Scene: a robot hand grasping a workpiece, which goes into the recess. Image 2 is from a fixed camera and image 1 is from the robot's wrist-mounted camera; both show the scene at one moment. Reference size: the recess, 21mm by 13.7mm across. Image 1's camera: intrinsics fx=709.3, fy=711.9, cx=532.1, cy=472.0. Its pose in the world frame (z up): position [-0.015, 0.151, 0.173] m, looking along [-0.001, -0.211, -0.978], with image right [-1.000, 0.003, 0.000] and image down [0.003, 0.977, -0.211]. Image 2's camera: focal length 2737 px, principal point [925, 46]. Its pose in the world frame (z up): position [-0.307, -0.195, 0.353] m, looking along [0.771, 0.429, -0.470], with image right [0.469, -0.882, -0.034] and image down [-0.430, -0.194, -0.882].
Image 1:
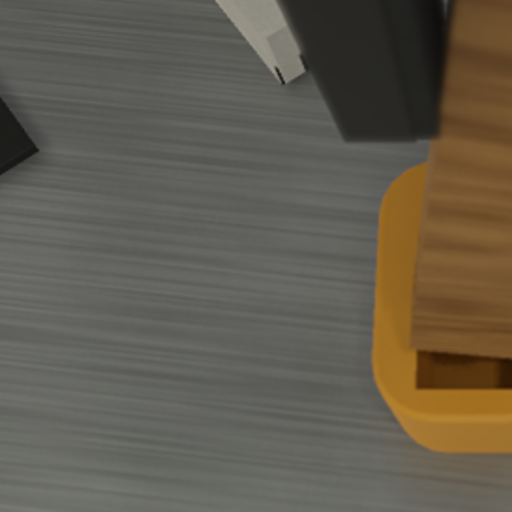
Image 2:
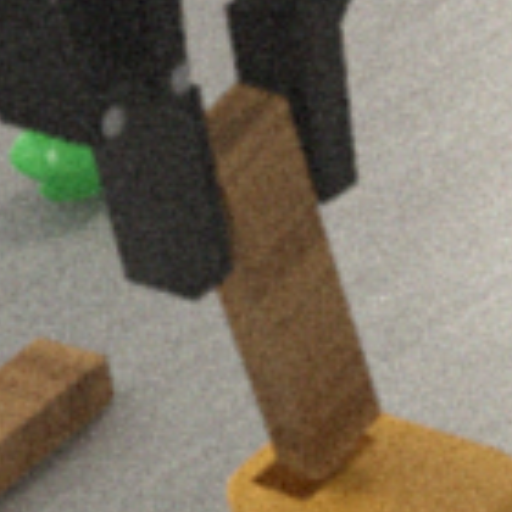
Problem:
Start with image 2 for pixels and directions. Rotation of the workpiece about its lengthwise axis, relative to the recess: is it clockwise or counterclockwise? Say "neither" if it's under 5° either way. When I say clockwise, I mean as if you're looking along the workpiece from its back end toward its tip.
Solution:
neither
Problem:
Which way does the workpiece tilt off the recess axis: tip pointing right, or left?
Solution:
right
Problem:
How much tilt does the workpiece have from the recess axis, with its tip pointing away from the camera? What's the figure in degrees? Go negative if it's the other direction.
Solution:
12
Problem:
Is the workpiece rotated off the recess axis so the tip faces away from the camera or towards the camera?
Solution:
away
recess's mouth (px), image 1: [475, 352]
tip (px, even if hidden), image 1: [462, 328]
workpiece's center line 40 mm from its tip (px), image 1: [505, 173]
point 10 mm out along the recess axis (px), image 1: [470, 329]
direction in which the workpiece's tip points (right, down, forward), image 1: [-0.22, 0.28, 0.94]
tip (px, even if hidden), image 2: [331, 441]
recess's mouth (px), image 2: [314, 460]
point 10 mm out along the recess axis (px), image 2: [306, 415]
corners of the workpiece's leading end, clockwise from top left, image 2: [338, 403], [377, 418], [324, 481], [285, 465]
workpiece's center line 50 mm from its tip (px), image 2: [268, 250]
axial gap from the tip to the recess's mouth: 4 mm
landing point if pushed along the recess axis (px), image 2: [334, 458]
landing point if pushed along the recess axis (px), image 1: [464, 336]
